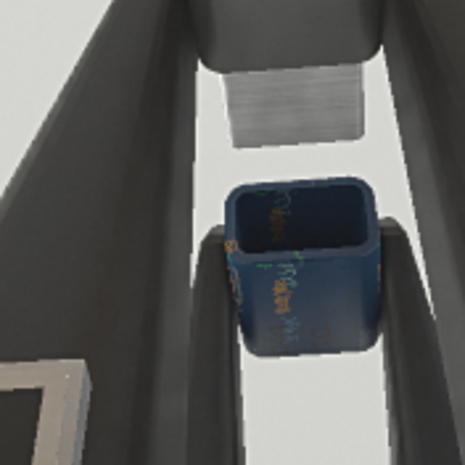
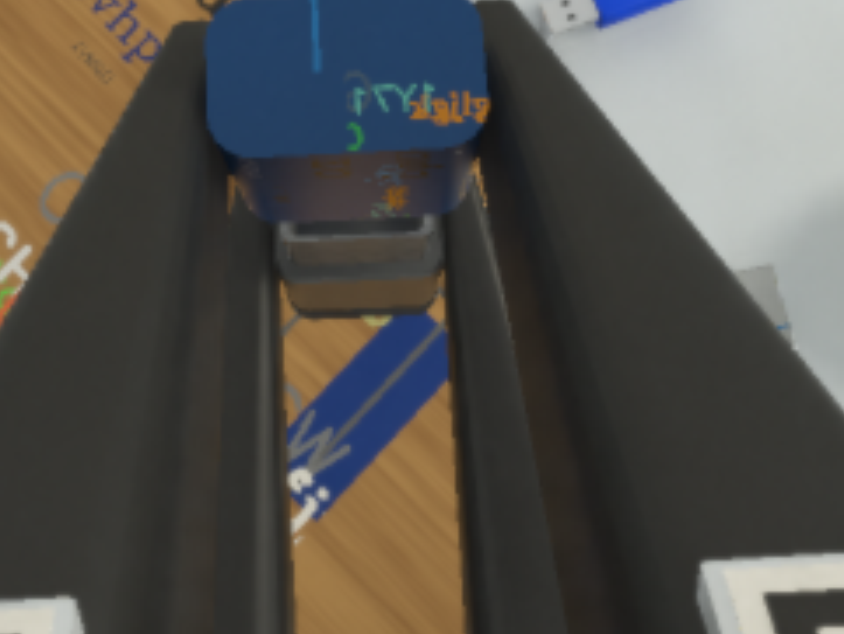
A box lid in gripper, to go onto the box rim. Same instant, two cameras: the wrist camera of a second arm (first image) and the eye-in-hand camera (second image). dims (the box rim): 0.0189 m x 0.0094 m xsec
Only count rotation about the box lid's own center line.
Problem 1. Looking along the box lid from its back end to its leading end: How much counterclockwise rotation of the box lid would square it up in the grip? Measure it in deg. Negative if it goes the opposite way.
+1.3
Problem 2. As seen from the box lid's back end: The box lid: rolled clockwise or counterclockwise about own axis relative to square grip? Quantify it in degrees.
clockwise, 1.3°
